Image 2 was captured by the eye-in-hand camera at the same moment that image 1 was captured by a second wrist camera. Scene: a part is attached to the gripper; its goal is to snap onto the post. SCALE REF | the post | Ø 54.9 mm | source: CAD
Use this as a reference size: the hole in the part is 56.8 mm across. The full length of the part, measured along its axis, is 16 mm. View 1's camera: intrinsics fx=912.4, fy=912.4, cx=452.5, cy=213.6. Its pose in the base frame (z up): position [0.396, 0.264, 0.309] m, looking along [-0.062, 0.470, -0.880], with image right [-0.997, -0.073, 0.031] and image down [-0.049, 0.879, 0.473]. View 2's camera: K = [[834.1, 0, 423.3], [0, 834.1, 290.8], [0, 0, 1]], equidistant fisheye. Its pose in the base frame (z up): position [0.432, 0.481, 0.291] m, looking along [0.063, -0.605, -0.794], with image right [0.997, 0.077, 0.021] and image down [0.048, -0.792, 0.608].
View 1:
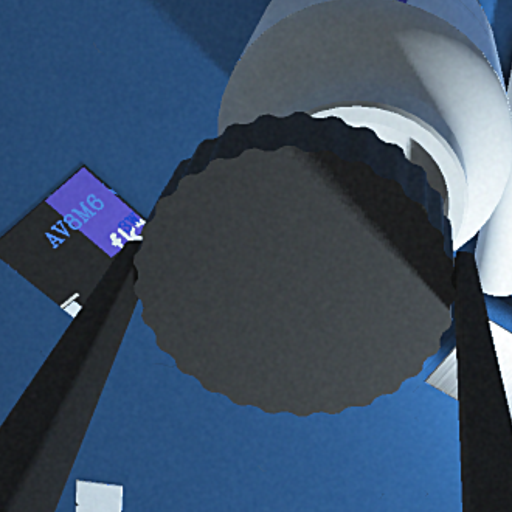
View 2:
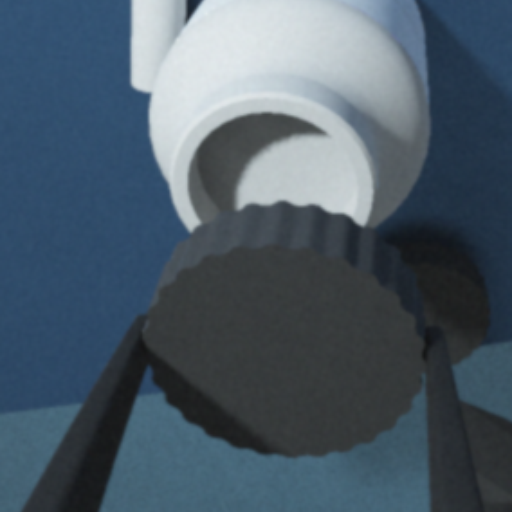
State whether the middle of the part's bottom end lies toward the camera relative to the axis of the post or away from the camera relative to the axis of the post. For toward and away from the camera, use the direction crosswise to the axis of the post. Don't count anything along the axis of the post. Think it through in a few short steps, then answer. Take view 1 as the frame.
View 1: leading end at (305, 250), post at (359, 204)
View 2: leading end at (290, 316), post at (271, 190)
Let g be the gap along the axis, d the offset away from view 1's camera, and s the offset to the right in view 1
s ≈ -10.2 mm
In view 1 it looks 10.7 mm out along the axis: 0.47 g + 0.88 d + 0.04 s = 10.7
In view 2 it looks 26.5 mm out along the axis: 0.52 g - 0.85 d + 0.09 s = 26.5
Solving: g = 39.2 mm, d = -8.3 mm
Final answer: Toward
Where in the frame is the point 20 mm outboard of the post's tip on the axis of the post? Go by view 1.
(354, 245)
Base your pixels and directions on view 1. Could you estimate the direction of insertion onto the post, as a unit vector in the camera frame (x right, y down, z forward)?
[-0.03, -0.47, 0.88]
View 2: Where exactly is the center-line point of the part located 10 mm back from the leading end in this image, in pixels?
(285, 345)
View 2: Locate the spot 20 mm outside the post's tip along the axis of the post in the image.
(260, 232)
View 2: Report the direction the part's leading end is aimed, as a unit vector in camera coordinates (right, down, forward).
[-0.02, -0.61, 0.79]
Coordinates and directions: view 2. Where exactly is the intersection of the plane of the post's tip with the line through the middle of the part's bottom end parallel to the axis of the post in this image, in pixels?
(305, 222)
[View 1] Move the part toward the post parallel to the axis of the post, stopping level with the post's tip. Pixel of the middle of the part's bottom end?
(323, 168)
